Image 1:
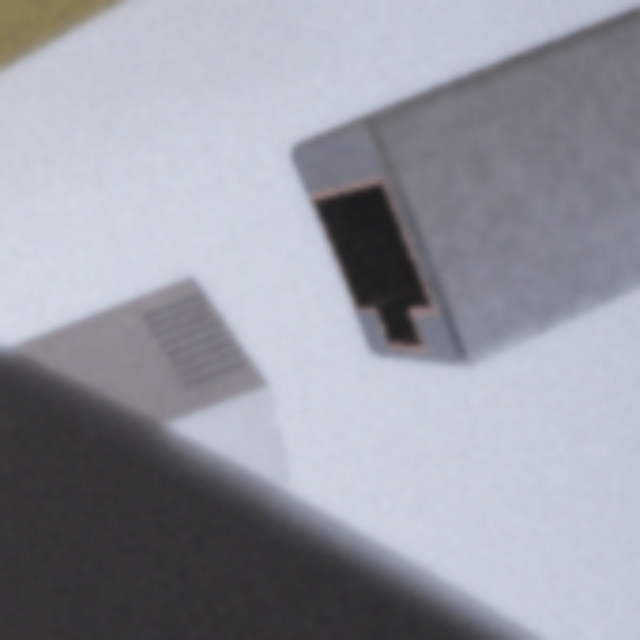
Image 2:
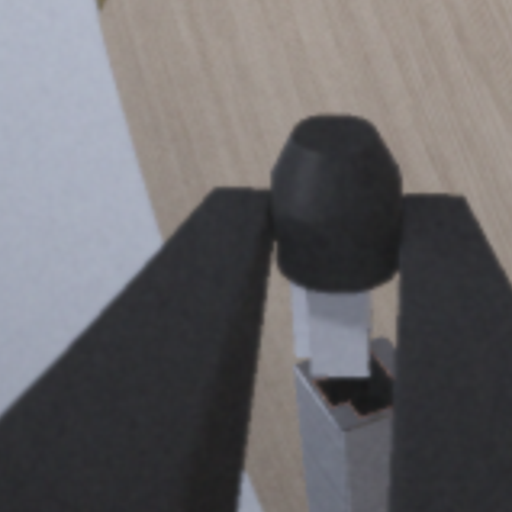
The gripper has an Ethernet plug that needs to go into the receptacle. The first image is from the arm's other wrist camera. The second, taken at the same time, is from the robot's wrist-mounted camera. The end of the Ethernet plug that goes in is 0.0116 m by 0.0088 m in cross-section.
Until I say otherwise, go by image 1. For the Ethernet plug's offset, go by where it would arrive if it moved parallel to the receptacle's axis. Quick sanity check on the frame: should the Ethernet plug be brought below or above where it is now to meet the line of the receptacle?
Above
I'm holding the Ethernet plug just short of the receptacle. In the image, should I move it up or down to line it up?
up
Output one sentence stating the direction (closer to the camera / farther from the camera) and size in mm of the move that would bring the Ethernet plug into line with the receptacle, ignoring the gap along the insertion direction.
Move it 1.2 mm farther from the camera.
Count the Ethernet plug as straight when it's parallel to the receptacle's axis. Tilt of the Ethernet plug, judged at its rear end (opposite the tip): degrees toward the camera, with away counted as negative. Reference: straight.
-3°
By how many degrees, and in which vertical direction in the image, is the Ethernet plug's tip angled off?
2° down
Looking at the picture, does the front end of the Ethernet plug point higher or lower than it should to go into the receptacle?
lower
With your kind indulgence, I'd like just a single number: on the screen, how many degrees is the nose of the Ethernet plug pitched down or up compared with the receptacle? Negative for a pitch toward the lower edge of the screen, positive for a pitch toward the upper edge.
-2°
